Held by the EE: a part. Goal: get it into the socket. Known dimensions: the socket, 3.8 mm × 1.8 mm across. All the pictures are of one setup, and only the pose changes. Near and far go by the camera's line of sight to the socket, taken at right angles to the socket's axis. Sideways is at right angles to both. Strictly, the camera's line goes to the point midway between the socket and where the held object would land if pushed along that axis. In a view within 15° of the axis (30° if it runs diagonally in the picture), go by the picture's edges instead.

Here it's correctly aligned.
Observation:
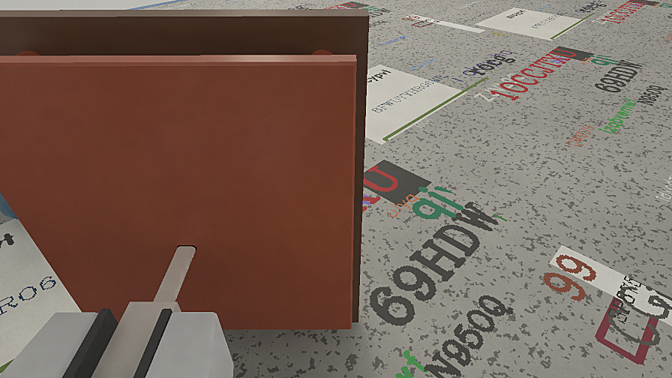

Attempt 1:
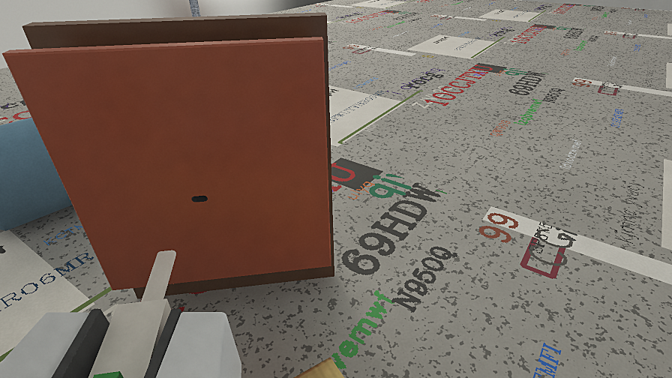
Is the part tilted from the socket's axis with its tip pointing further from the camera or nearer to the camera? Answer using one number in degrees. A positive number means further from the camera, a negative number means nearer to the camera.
-1
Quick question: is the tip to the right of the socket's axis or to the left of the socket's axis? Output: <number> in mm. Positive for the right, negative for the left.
-3.1
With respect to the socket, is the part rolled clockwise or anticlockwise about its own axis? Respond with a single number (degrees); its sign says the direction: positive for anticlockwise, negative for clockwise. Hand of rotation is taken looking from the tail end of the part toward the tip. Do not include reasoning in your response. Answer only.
0
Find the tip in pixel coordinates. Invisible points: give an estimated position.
(167,253)
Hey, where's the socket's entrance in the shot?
(199,198)

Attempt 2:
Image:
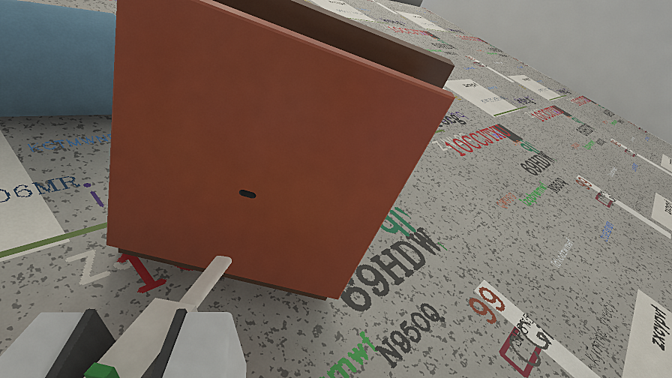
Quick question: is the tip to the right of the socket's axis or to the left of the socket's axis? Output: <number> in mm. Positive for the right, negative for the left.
-0.6
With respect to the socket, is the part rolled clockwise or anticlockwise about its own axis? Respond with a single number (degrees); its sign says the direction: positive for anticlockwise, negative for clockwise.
24
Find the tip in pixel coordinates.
(224,259)
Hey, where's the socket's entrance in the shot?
(247,194)

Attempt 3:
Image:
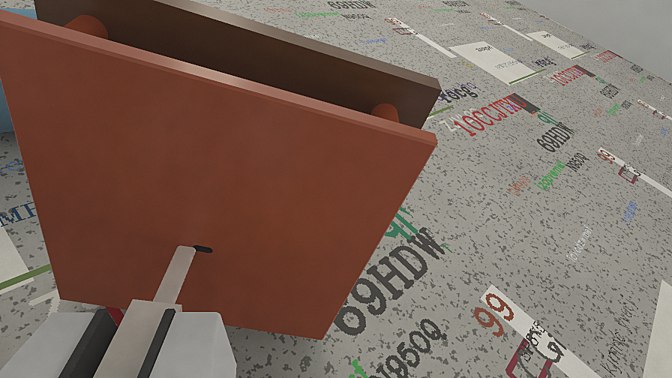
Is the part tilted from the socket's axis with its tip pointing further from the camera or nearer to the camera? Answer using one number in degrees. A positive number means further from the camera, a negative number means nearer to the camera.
3
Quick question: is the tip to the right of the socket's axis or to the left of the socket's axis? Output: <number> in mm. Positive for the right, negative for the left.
-2.8
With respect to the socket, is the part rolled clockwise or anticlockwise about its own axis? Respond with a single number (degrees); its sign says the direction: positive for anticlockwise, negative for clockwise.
7
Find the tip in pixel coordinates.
(186,248)
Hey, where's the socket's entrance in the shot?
(202,249)

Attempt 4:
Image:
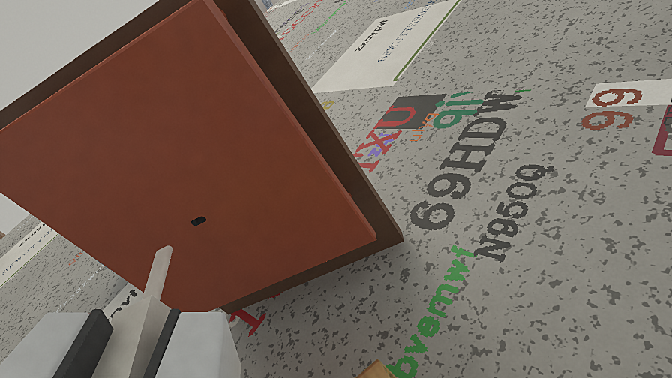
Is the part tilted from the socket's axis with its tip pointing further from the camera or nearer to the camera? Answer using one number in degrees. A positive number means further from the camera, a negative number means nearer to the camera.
3
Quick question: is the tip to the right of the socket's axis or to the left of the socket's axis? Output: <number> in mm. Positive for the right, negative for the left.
-4.4
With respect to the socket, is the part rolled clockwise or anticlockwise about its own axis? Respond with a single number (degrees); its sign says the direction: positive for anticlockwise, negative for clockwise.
-2
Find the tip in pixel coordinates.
(164,250)
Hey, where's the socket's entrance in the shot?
(198,221)

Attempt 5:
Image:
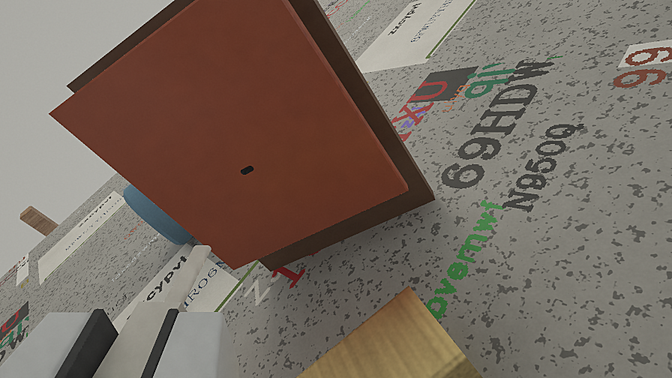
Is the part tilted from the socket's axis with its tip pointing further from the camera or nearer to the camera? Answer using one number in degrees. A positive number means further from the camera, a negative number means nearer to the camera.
-4
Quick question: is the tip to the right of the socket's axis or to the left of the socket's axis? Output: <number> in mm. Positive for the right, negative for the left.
-3.3
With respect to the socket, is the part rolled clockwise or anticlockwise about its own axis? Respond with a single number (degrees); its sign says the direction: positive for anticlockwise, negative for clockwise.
-23
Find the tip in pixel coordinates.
(202,247)
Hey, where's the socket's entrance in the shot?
(247,170)
